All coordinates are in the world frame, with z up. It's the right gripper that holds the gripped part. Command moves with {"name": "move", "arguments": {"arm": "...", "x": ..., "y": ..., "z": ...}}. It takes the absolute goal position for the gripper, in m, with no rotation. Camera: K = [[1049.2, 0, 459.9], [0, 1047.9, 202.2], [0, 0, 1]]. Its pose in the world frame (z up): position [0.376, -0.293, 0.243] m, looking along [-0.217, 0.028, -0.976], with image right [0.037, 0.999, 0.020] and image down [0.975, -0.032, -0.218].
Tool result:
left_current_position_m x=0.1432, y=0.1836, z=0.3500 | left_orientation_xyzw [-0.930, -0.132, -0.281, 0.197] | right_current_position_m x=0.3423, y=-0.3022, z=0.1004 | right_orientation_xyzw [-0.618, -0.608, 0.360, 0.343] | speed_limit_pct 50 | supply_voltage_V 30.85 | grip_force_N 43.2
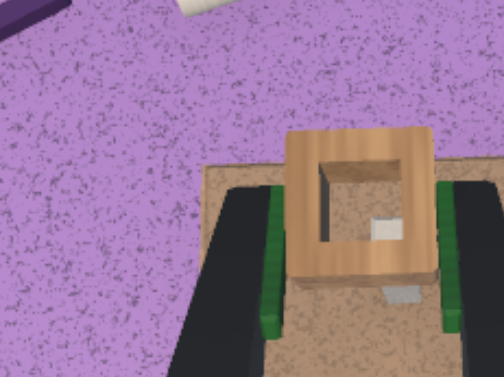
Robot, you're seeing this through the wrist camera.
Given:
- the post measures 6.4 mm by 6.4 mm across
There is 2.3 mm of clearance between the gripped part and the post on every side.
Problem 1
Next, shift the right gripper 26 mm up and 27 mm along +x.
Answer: {"name": "move", "arguments": {"arm": "right", "x": 0.3693, "y": -0.3022, "z": 0.1264}}

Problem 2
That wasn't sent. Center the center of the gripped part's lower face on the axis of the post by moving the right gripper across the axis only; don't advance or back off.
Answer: {"name": "move", "arguments": {"arm": "right", "x": 0.3450, "y": -0.2985, "z": 0.1004}}
